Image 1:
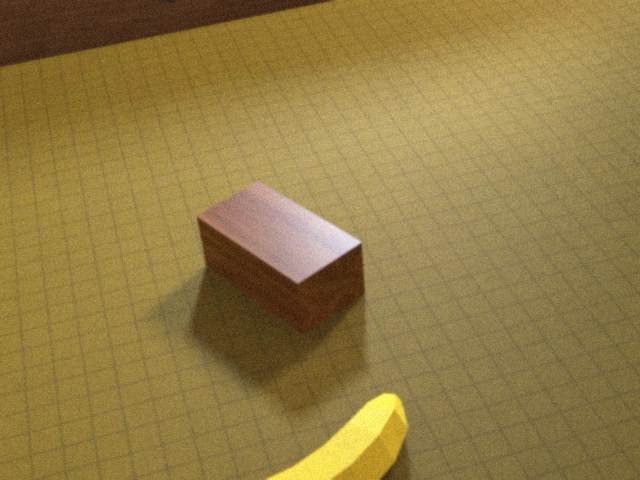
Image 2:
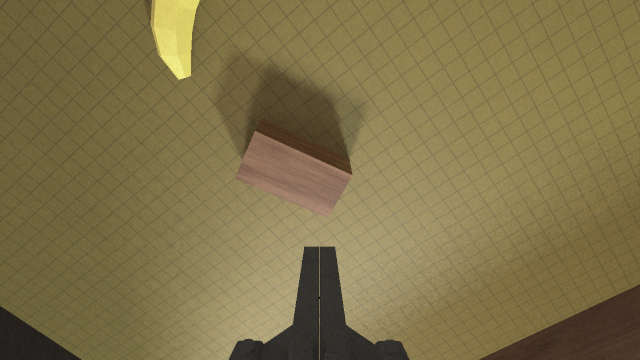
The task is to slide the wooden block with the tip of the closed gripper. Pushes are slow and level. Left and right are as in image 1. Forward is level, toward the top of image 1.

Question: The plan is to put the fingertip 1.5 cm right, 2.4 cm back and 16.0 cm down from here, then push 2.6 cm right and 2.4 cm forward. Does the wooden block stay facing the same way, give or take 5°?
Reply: No
